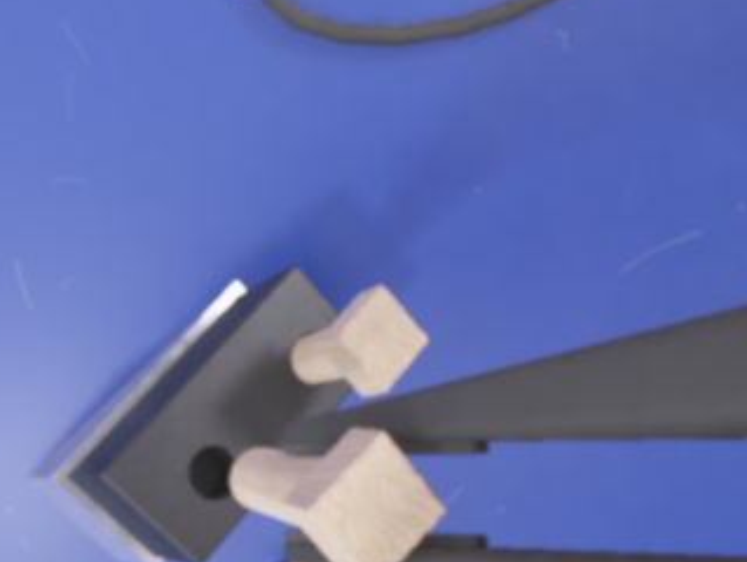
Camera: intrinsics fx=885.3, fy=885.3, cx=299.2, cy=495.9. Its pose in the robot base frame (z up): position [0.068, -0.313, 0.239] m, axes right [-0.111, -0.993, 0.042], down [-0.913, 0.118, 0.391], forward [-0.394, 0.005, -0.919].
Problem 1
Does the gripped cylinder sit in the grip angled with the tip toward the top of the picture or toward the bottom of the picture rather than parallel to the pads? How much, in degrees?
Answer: 6° up

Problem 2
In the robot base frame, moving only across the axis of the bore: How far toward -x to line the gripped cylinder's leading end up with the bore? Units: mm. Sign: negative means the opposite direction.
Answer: -0.3

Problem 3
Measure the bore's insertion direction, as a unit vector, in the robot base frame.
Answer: [-0.30, 0.42, -0.85]

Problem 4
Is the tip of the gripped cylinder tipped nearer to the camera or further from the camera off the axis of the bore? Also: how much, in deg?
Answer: 1° further

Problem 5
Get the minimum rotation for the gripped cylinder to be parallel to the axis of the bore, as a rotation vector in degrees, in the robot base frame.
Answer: [3, 5, 2]

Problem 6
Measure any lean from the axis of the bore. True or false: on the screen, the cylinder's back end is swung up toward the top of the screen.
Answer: False

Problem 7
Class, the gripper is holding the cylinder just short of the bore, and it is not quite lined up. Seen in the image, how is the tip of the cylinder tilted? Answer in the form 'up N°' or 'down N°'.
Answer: up 6°

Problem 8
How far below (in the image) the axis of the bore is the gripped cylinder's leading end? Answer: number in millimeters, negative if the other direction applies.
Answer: 1.5

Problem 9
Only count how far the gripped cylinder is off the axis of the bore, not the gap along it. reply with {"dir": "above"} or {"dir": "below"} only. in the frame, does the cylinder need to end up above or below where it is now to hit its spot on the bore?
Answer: {"dir": "above"}

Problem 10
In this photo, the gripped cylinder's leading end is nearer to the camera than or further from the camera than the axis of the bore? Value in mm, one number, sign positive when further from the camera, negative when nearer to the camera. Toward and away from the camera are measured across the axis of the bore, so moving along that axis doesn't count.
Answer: -4.8

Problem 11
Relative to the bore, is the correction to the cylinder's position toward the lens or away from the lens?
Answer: Away from the lens
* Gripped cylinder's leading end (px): [259, 478]
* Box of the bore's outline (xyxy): [190, 446, 239, 498]
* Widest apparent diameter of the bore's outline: 52 px
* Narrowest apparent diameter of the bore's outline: 49 px
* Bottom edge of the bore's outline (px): [216, 499]
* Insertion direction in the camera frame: [-0.42, -0.01, 0.91]
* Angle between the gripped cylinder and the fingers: 37°
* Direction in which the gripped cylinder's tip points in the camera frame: [-0.40, -0.12, 0.91]
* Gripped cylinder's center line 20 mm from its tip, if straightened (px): [308, 477]
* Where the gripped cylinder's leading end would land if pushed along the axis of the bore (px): [194, 480]
